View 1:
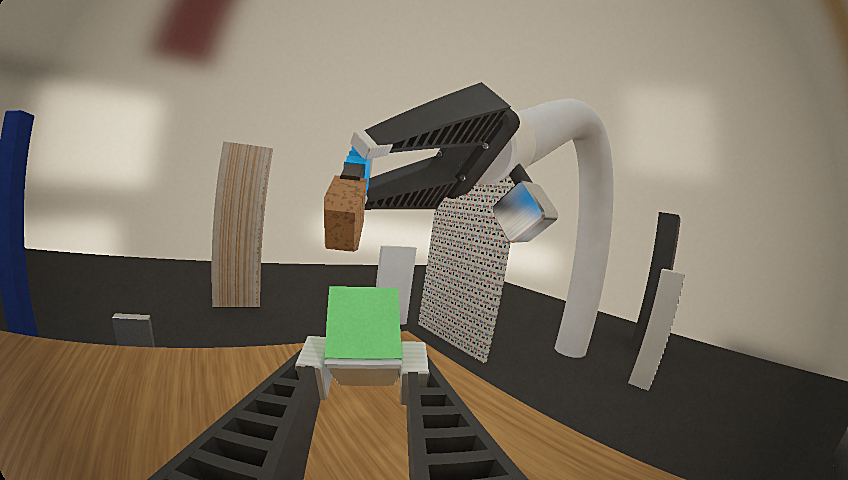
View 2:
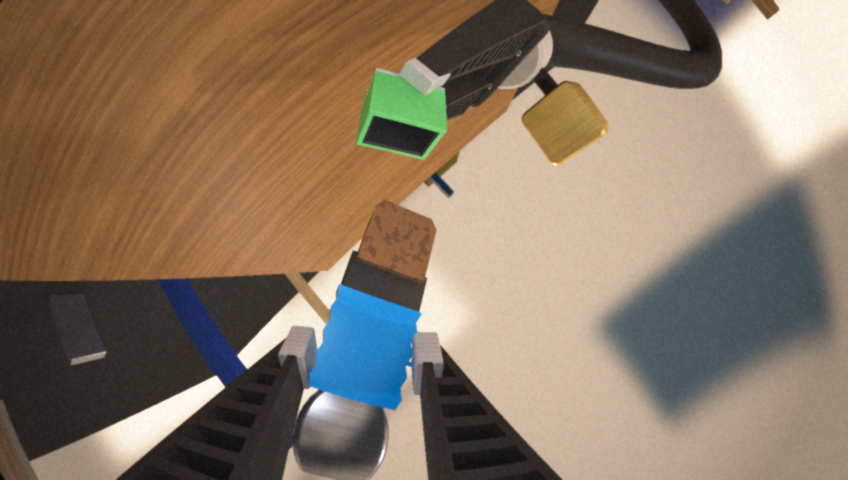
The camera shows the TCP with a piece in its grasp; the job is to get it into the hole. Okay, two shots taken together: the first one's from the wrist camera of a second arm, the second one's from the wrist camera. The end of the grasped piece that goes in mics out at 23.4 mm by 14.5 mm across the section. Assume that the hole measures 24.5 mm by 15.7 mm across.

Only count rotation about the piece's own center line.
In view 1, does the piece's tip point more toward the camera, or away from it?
Toward
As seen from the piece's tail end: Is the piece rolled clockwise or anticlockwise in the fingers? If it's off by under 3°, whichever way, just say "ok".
Clockwise
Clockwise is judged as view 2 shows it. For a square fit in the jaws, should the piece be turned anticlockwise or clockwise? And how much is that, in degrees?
Anticlockwise, 16°
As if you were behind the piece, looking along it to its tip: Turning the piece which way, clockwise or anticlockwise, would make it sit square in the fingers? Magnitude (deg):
Anticlockwise, 16°
